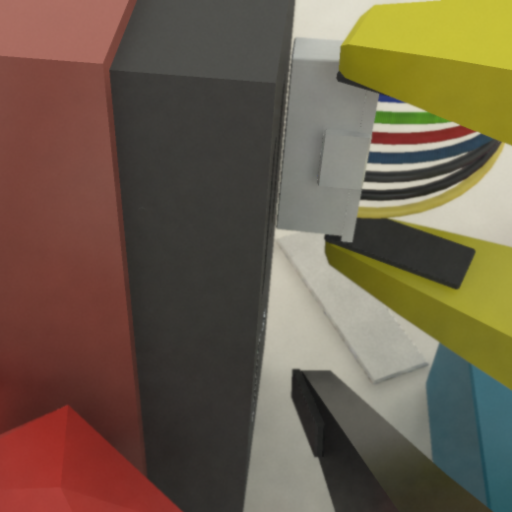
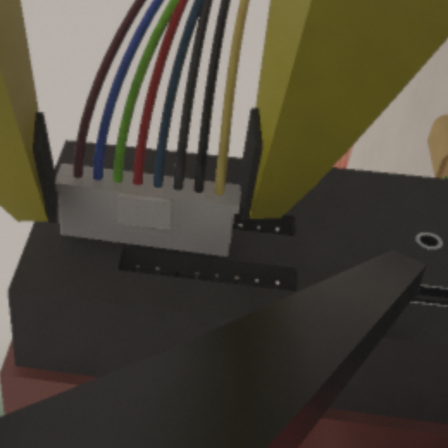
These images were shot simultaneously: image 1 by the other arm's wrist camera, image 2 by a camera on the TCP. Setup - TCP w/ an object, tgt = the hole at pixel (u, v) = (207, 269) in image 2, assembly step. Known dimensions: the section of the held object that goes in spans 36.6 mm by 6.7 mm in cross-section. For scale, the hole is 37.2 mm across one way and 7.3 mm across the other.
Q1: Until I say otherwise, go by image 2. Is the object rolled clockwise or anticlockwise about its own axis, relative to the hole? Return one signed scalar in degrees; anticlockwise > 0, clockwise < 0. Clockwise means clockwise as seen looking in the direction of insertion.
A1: -1.5

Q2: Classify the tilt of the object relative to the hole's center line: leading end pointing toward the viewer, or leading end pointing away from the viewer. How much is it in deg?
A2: 0.0 deg

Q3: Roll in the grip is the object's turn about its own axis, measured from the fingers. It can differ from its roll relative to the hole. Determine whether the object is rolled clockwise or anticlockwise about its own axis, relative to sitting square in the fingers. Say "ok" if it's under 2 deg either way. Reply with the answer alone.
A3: Clockwise

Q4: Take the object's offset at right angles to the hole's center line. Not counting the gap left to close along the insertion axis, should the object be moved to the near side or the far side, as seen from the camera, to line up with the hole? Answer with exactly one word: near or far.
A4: near

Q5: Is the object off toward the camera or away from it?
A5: away
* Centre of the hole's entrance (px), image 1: [268, 224]
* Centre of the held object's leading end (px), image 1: [284, 140]
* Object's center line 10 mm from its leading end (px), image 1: [342, 145]
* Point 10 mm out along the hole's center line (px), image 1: [324, 230]
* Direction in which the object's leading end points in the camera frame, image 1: [-0.98, -0.11, 0.14]
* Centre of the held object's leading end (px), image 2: [145, 236]
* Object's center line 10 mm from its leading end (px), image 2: [147, 200]
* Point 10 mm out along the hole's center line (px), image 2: [212, 232]
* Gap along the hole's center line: 1.3 mm
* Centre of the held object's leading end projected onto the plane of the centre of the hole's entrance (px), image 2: [145, 241]
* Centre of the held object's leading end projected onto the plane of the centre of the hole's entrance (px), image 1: [276, 139]
